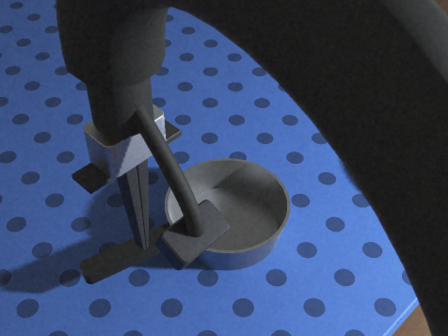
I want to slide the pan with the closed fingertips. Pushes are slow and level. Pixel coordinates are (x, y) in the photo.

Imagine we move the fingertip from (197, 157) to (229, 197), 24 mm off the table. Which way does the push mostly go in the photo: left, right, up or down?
down

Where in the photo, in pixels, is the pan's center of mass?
(221, 220)

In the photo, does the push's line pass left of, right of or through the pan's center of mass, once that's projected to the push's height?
Right of it

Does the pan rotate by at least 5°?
Yes.
